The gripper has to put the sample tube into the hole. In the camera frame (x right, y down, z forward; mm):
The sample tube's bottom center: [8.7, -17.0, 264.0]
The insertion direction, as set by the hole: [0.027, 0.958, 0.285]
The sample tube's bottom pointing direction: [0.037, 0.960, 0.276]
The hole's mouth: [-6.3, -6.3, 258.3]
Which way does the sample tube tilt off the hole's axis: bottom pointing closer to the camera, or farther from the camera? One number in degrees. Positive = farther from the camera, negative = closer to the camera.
-0.5

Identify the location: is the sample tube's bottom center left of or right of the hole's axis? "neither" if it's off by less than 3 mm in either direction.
right

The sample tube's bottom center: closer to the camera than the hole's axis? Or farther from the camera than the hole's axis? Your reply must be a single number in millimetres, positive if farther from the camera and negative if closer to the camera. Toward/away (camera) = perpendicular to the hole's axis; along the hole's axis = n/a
+8.5

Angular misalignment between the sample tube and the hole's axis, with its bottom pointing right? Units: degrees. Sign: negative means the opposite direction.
+0.5
